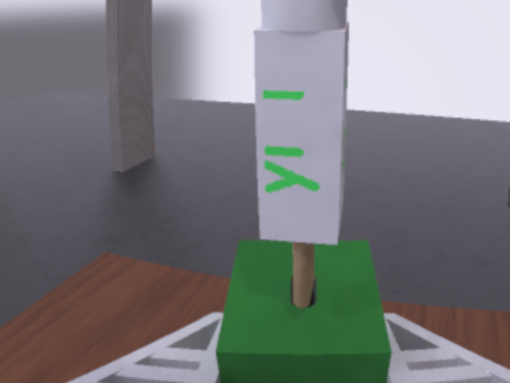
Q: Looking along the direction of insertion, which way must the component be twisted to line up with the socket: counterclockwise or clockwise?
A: counterclockwise
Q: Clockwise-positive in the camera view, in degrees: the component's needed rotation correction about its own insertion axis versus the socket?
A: -7.5°
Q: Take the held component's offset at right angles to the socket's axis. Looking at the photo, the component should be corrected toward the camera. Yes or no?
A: No
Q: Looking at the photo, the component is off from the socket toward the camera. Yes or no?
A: Yes
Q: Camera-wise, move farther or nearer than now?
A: Farther
